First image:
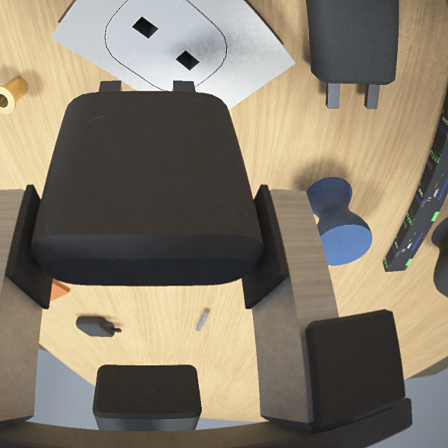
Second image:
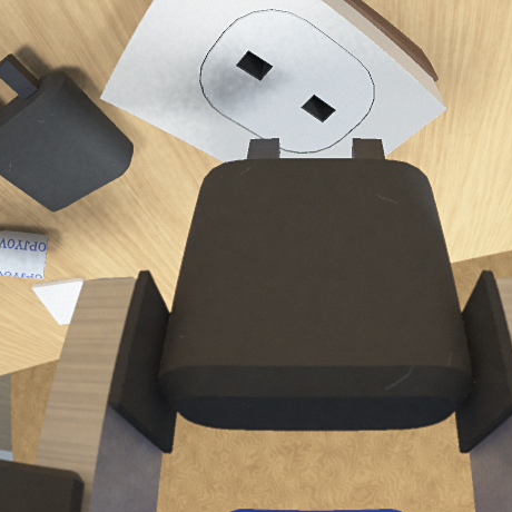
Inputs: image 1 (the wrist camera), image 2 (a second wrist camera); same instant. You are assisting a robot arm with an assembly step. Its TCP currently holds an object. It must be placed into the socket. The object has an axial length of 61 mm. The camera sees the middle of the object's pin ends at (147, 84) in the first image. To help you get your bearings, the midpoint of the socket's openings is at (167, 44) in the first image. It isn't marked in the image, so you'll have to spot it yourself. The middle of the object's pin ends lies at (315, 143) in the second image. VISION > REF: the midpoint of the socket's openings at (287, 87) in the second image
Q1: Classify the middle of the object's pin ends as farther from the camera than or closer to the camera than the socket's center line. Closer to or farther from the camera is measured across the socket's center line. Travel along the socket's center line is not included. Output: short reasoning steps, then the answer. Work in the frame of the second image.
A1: The second image: tip at (315, 143), socket at (287, 87)
The first image: tip at (147, 84), socket at (167, 44)
Let g be the gap along the axis, d the offset away from the second image's camera, and s the offset to the right in the second image
s ≈ 7.6 mm
In the second image it looks 11.9 mm out along the axis: 0.46 g + 0.88 d - 0.06 s = 11.9
In the first image it looks 11.9 mm out along the axis: 0.42 g - 0.89 d - 0.2 s = 11.9
Solving: g = 29.3 mm, d = -1.3 mm
Final answer: closer
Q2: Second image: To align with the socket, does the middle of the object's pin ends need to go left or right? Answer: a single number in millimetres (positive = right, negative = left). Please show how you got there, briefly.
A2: Tip at (315, 143), socket at (287, 87)
Gap along the axis ≈ 29.3 mm
Pushed straight in, it lands at (315, 84)
Its miss has a component of 28.3 px right
Scale that way ≈ 3.72 px/mm
Offset = 28.3 / 3.72 = 7.6 mm
Final answer: -7.6
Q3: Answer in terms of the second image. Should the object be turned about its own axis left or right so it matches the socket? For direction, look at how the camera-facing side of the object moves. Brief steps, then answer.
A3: Across its tip, its midline runs from (251, 145) to (380, 145)
Matched to the socket, that would run from (263, 109) to (362, 176)
So it's rolled about 40° left
Final answer: right
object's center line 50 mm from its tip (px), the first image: (147, 223)
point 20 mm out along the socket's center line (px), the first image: (170, 68)
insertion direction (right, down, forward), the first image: [0.00, -0.86, 0.51]
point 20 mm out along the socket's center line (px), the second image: (283, 125)
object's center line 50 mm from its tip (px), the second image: (315, 346)
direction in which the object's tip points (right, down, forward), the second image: [0.00, -0.86, 0.51]
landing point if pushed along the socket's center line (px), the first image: (147, 46)
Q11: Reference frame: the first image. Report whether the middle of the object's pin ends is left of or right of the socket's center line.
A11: left
